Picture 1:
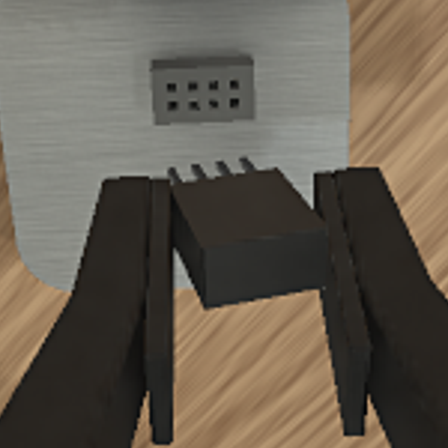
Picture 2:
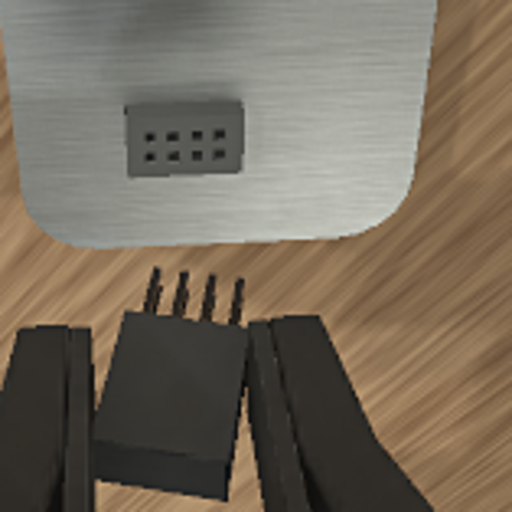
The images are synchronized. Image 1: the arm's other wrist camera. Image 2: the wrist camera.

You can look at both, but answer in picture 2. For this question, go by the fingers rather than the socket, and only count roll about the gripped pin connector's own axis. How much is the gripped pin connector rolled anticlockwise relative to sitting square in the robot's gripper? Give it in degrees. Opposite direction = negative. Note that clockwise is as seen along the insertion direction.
1

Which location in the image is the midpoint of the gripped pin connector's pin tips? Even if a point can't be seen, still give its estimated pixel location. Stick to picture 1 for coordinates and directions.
[208, 177]

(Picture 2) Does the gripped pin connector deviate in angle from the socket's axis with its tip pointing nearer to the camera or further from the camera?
Nearer

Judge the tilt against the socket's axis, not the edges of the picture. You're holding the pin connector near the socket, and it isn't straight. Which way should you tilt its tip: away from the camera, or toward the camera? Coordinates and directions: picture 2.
away

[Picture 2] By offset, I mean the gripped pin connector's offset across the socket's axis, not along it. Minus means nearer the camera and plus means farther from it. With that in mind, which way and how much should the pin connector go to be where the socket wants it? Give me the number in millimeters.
-1.4 mm

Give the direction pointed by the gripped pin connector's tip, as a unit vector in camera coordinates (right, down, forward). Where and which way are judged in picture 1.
[-0.25, -0.24, 0.94]

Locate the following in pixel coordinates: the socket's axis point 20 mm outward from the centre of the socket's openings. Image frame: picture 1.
[205, 154]

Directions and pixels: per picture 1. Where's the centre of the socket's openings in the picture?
[203, 95]

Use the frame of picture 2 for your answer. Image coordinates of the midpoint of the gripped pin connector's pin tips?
[198, 284]

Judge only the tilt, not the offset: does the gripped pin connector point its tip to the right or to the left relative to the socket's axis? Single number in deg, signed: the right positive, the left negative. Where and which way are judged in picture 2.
14

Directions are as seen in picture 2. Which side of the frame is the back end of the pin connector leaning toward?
Left

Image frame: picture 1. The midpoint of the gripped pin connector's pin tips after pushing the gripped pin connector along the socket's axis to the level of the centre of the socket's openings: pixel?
[204, 87]

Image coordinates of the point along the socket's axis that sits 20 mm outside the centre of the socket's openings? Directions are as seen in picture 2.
[195, 230]

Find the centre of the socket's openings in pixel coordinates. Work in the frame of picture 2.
[185, 146]

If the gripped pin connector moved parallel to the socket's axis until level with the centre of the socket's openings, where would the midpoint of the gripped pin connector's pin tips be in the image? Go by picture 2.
[183, 155]

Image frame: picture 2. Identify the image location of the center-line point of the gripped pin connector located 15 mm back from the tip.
[178, 381]

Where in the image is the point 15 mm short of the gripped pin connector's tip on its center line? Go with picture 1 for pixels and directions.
[237, 223]

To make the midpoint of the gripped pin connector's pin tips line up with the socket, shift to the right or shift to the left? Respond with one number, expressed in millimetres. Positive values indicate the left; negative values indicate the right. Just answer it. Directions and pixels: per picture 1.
0.3

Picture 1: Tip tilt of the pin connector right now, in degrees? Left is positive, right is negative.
+14°
